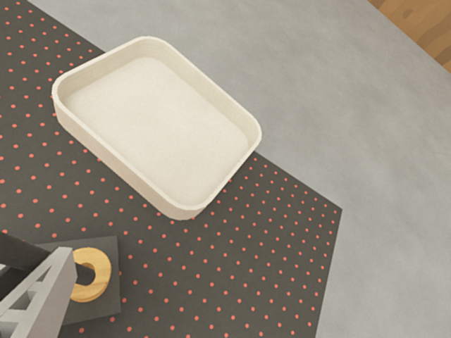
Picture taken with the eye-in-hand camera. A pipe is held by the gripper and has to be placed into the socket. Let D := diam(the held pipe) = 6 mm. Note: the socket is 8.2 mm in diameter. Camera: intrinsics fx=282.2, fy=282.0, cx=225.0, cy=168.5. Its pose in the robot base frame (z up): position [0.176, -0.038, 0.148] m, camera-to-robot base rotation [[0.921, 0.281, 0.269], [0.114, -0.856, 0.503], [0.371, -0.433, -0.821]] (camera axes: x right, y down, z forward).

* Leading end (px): (87, 277)
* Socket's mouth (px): (84, 272)
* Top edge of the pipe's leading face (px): (89, 268)
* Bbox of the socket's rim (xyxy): [74, 262, 95, 282]
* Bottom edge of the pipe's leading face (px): (85, 286)
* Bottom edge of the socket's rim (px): (82, 282)
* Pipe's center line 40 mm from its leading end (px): (16, 253)
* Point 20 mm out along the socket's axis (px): (82, 265)
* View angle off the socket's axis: 8°
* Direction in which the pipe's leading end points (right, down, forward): [-0.02, 0.48, 0.88]
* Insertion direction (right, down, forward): [-0.37, 0.43, 0.82]

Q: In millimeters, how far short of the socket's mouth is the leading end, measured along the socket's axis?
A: Can't tell exactly from nearly end-on: roughly 14 to 29 mm. A look from the side would help.
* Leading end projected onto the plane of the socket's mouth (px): (88, 283)

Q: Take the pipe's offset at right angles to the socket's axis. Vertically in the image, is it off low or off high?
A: Low

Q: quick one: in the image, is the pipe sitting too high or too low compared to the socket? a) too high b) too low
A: b

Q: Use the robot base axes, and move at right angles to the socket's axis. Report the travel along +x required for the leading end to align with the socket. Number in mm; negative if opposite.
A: -3.2

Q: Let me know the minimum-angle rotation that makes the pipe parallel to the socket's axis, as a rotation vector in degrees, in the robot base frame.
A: [-2, 21, 0]

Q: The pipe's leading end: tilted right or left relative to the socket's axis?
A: Right

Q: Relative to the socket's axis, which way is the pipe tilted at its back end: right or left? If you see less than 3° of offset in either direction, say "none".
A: Left

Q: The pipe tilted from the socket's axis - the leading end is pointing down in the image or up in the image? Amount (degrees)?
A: Down, 1°

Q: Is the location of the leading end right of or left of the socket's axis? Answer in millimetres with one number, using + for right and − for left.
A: 2.6

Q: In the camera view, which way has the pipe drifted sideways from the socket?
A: To the right

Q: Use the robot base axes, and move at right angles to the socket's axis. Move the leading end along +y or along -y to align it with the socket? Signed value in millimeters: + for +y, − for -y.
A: 4.2

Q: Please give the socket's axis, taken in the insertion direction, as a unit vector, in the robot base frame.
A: [0.00, 0.00, -1.00]
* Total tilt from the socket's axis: 21°
